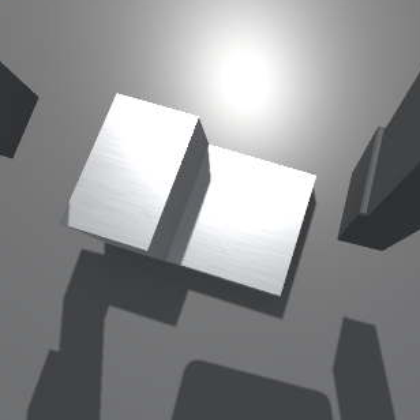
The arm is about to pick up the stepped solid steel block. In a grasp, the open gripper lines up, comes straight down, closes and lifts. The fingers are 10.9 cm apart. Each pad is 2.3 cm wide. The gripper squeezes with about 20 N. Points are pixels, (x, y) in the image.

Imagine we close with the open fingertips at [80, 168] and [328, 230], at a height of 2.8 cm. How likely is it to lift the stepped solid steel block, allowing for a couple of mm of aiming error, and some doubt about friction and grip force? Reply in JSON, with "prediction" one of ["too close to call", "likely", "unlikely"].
{"prediction": "likely"}
